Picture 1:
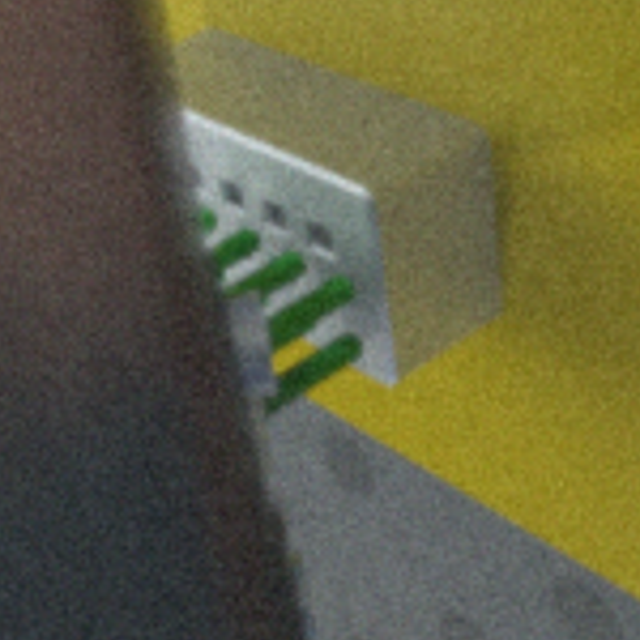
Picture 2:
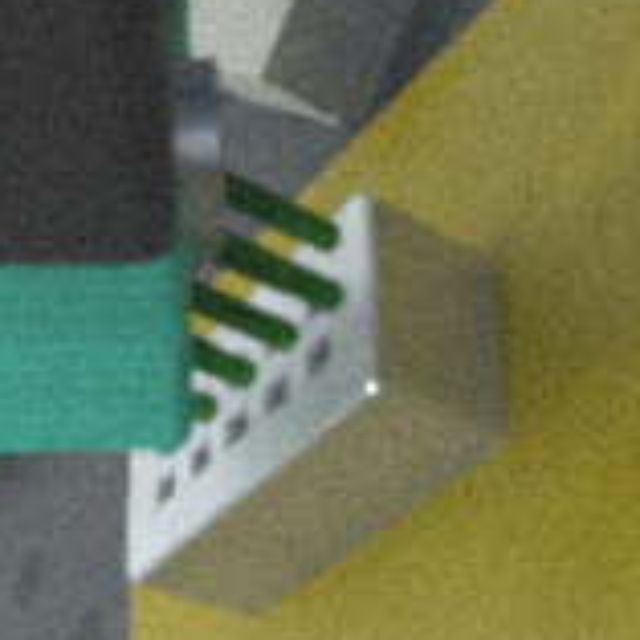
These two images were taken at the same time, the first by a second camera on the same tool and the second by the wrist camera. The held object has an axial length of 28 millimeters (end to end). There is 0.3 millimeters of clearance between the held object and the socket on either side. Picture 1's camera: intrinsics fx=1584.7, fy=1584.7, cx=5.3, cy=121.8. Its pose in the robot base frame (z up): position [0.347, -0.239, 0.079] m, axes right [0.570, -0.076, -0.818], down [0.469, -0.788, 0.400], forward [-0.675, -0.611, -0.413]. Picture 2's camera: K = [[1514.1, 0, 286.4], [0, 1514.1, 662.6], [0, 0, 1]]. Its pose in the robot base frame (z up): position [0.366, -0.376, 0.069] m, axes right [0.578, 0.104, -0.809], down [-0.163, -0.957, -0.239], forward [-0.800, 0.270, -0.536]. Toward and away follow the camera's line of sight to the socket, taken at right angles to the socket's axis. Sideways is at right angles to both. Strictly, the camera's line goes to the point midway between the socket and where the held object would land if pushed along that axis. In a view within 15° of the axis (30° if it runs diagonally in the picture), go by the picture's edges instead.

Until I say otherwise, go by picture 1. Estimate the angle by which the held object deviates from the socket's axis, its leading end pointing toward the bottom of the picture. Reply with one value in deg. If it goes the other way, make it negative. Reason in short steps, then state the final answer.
Leading end at [258, 265]
10 mm back along its center line: [157, 324]
If it were straight, that would be at [157, 324]
The difference has a component of 0.0 px toward the bottom of the picture
At about 13.55 px/mm, that's 0.0 / 13.55 = 0.0 mm
Its back end leans asin(0.0 / 10) = 0° that way
=> 0
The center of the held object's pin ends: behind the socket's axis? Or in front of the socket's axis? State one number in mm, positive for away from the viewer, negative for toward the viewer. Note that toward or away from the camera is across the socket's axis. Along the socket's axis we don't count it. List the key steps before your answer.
Picture 1: leading end at [258, 265], socket at [235, 223]
Picture 2: leading end at [250, 348], socket at [236, 398]
Let g be the gap along the axis, d the offset away from picture 1's camera, and s the offset downward in picture 1
s ≈ 3.8 mm
In picture 1 it looks 0.1 mm out along the axis: 0.87 g + 0.5 d - 0.01 s = 0.1
In picture 2 it looks -3.7 mm across the axis (down is positive): 0.98 d + 0.18 s = -3.7
Solving: g = 2.7 mm, d = -4.5 mm
=> -4.5
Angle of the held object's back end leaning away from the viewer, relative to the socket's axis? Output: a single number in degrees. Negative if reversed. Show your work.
If it were straight, the held object would be seen about 60° from end-on
It's seen about 60° from end-on
Its back end leans 60 - 60 = 0°
=> 0
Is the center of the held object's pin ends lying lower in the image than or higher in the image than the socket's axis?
lower
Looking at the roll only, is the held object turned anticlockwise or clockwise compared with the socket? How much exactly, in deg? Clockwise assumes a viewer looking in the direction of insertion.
0°
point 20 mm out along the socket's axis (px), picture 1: [35, 335]
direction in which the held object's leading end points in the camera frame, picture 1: [0.82, -0.40, 0.41]
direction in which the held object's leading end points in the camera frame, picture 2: [0.81, 0.24, 0.54]
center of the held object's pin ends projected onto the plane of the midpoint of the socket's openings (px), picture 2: [281, 361]
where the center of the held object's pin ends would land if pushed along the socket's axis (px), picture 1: [284, 250]
